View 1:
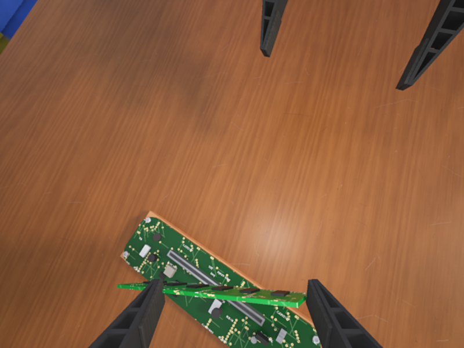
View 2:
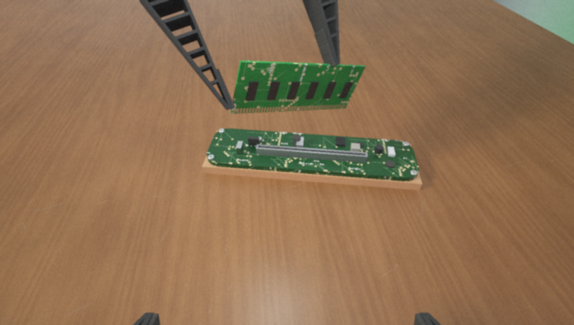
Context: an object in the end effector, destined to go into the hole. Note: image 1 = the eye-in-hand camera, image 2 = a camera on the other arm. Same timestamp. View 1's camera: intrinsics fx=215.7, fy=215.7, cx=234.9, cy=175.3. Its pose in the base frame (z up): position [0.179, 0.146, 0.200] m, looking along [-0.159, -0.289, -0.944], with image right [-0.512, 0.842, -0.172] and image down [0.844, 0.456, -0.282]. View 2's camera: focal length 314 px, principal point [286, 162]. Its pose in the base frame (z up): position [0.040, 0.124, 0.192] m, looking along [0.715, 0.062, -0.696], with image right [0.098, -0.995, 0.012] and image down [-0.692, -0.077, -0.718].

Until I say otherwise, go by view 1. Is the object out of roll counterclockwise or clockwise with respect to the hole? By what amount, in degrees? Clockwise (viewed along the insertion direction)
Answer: Counterclockwise, 31°
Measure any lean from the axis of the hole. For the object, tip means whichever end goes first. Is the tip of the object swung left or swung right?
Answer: It's swung right.
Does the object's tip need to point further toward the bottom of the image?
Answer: No
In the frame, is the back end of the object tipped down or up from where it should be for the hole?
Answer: up
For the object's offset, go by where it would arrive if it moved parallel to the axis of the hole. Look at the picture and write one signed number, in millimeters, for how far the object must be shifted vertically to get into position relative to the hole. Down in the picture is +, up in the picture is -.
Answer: +8.6 mm
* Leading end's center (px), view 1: [226, 287]
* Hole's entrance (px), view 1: [212, 285]
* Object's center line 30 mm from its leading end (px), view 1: [196, 292]
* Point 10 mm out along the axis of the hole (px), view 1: [208, 287]
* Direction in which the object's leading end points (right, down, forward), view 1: [0.40, 0.36, 0.84]
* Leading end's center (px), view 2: [293, 110]
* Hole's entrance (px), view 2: [311, 150]
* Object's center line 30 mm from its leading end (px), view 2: [307, 70]
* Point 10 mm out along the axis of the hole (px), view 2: [312, 141]
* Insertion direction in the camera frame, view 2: [-0.01, 0.72, 0.70]
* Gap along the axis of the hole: 51.3 mm
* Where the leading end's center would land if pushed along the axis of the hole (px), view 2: [291, 165]
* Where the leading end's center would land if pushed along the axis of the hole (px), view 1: [240, 273]
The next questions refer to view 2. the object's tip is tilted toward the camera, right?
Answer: yes
